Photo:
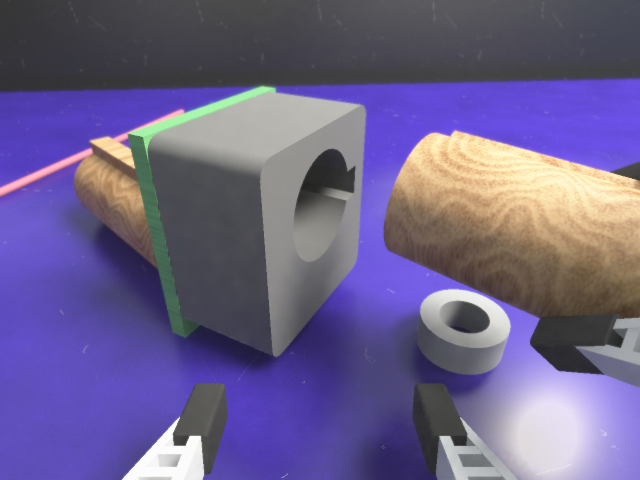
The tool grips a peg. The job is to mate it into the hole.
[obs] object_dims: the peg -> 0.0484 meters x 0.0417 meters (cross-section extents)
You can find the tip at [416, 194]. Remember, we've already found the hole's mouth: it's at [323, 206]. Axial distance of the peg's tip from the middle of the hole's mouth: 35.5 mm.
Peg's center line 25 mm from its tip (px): [489, 221]
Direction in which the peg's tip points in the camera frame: [-0.79, -0.37, 0.48]
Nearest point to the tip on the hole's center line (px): [412, 229]
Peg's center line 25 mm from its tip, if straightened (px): [494, 212]
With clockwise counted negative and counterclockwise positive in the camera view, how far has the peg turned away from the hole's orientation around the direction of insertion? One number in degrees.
+24.9°
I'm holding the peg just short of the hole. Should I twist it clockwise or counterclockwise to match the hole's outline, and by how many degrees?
Clockwise, 24.9 degrees.
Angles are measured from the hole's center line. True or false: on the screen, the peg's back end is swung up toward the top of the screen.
False
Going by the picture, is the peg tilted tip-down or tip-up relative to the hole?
tip-up
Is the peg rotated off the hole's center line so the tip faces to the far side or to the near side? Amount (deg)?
6.2° to the far side
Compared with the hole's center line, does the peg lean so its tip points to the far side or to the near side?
Far side
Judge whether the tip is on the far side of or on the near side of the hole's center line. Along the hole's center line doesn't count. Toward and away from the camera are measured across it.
Near side
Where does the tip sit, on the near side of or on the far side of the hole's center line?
Near side
